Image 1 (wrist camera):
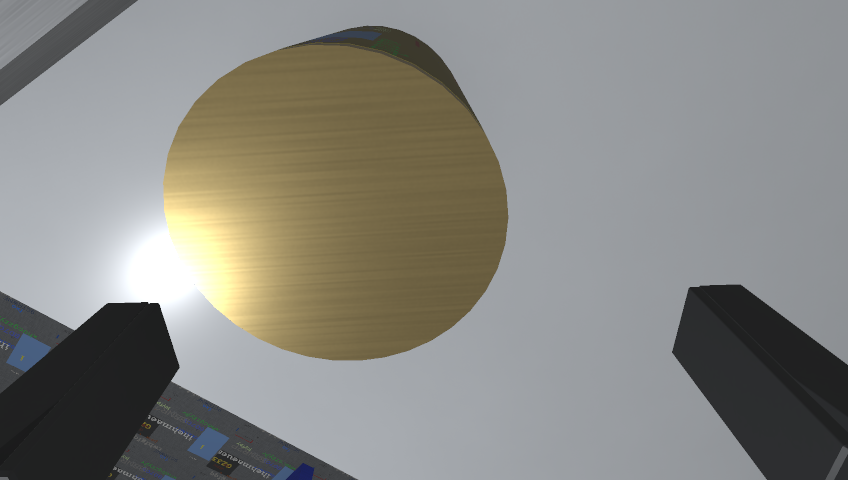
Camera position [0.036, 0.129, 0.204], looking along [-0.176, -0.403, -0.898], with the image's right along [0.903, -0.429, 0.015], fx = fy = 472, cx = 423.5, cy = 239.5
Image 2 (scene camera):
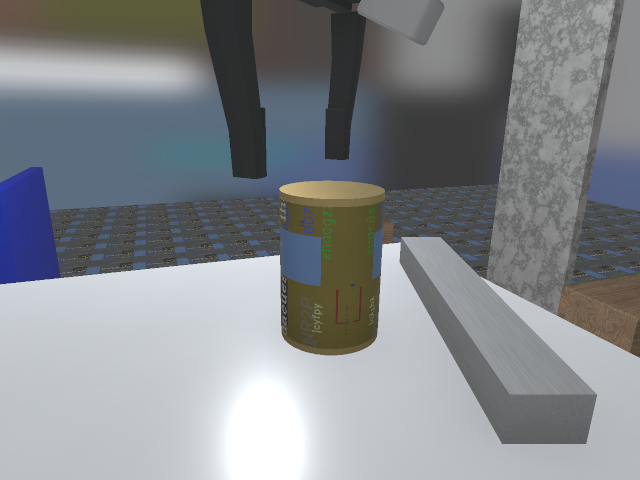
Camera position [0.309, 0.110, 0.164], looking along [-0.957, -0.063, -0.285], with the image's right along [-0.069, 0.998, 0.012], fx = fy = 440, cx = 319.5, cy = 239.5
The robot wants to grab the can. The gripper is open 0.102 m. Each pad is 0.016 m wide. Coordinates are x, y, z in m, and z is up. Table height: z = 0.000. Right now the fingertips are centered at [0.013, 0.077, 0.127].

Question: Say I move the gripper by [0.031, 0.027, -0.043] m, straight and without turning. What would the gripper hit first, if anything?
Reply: The can

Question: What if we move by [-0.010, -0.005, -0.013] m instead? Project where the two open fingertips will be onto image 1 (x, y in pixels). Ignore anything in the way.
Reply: [173, 330] and [611, 317]
